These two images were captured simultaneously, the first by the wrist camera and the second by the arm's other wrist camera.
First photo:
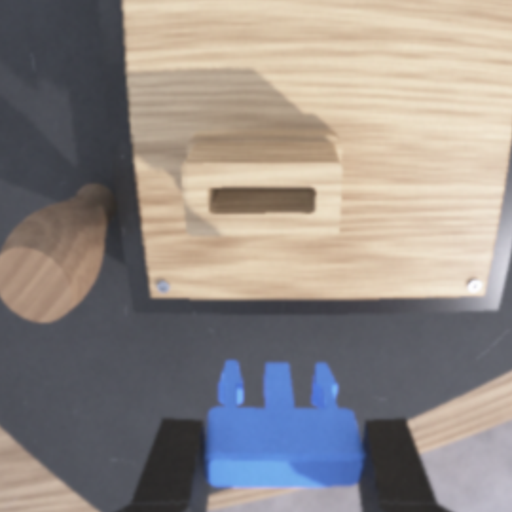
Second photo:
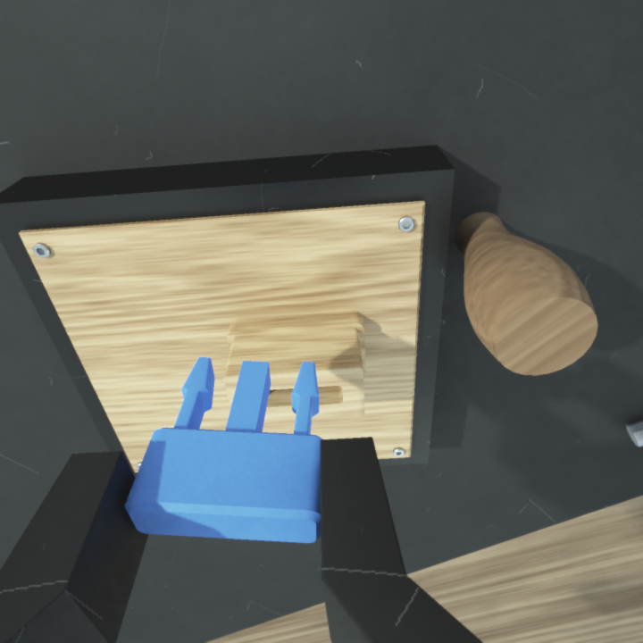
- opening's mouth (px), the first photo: (261, 200)
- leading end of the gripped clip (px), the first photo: (276, 373)
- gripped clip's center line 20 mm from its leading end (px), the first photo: (281, 426)
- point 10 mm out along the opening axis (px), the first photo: (260, 216)
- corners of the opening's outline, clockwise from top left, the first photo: (207, 187), (316, 187), (315, 213), (208, 213)
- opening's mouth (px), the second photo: (296, 397)
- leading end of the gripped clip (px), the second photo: (257, 370)
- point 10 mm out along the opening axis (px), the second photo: (295, 422)
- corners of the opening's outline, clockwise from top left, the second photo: (248, 391), (342, 385), (343, 403), (252, 408)
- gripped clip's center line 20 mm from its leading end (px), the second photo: (240, 450)
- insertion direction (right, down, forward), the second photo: [-0.01, -0.58, 0.81]
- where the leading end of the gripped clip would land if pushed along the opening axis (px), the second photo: (267, 302)
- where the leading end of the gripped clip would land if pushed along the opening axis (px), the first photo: (277, 312)
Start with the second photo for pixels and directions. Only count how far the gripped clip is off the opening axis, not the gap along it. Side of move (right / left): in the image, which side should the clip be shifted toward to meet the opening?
Right
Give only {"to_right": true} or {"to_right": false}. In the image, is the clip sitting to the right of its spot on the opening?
{"to_right": false}
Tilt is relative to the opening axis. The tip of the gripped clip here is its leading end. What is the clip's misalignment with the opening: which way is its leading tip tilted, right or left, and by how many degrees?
Right, 3.1 degrees
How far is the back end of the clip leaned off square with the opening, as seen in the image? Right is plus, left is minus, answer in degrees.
-3.1°
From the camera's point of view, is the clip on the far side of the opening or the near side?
The near side
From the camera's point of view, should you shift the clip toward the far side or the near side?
The far side
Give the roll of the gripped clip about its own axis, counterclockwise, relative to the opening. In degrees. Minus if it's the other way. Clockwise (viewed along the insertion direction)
-4.7
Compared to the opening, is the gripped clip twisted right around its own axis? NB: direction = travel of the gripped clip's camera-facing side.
yes
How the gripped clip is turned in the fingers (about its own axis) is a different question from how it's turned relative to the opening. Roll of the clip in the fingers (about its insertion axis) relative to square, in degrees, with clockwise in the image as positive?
4.5°
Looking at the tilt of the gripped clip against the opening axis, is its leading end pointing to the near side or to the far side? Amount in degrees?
5.1° to the near side
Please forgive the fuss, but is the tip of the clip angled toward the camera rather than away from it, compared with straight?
Yes
